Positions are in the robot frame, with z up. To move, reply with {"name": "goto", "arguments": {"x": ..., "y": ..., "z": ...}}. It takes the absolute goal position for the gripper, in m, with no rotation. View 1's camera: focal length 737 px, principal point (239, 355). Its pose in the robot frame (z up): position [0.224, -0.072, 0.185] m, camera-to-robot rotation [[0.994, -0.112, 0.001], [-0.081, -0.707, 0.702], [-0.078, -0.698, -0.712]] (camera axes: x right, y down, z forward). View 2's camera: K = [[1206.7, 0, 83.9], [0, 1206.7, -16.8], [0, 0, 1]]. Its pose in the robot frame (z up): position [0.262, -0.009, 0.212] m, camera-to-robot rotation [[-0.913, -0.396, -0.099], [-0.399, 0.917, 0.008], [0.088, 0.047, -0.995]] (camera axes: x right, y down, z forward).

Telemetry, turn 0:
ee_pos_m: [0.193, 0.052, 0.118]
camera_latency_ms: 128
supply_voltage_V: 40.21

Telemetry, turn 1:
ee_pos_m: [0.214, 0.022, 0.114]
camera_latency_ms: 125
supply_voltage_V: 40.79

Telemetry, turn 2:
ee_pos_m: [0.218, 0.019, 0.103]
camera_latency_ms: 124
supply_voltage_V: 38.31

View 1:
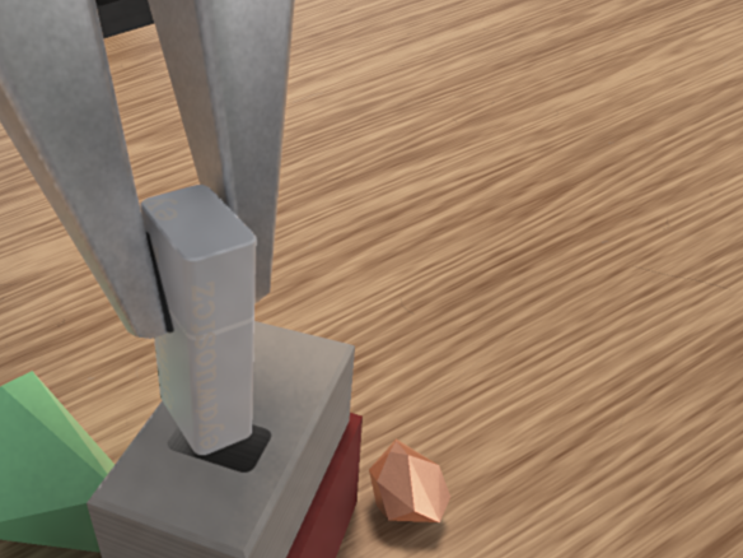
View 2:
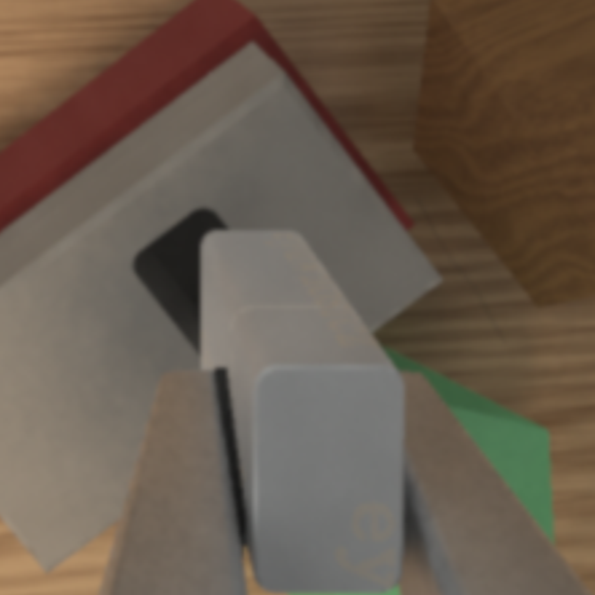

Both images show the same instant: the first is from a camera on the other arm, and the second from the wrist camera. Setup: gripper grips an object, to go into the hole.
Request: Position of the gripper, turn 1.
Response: [0.214, 0.022, 0.114]
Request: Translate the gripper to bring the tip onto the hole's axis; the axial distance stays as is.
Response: {"name": "goto", "arguments": {"x": 0.220, "y": 0.022, "z": 0.103}}
